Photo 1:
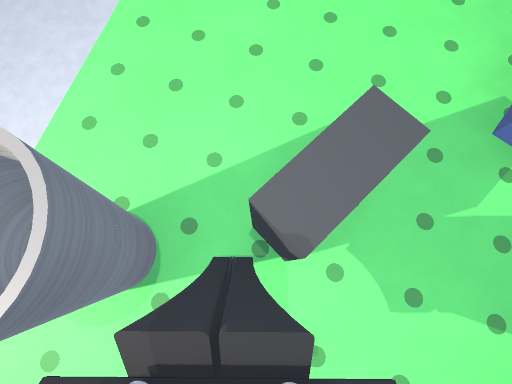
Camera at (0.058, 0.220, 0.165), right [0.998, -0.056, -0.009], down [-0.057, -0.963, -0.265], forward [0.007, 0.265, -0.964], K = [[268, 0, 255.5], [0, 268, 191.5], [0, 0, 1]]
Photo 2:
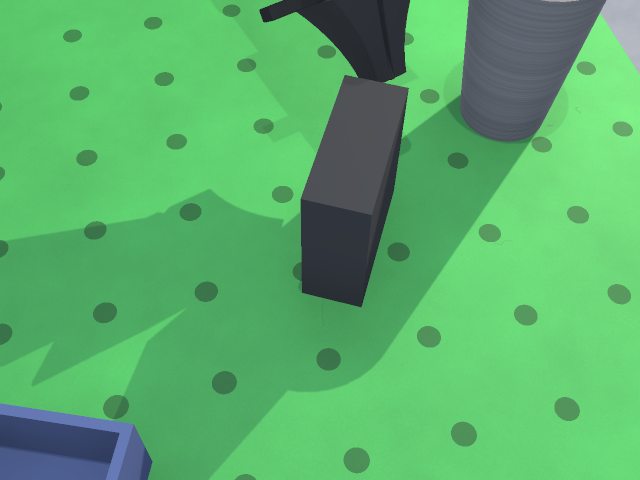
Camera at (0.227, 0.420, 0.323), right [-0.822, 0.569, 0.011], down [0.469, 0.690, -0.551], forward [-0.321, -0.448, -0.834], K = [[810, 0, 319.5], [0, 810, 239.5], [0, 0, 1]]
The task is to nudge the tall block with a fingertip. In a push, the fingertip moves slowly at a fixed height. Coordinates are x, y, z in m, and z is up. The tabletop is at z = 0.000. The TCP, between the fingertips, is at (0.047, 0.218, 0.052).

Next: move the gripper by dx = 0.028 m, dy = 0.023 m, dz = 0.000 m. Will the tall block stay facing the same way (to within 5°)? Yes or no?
Yes

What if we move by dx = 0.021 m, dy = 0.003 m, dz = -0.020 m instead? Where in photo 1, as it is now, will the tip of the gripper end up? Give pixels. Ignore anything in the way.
(281, 263)

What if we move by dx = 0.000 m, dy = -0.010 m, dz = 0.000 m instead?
(234, 299)

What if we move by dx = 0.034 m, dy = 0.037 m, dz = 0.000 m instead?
(307, 179)

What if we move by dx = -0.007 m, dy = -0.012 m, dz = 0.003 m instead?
(215, 307)

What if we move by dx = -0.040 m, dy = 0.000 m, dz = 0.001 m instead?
(133, 278)

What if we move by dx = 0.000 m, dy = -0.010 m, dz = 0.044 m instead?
(218, 322)
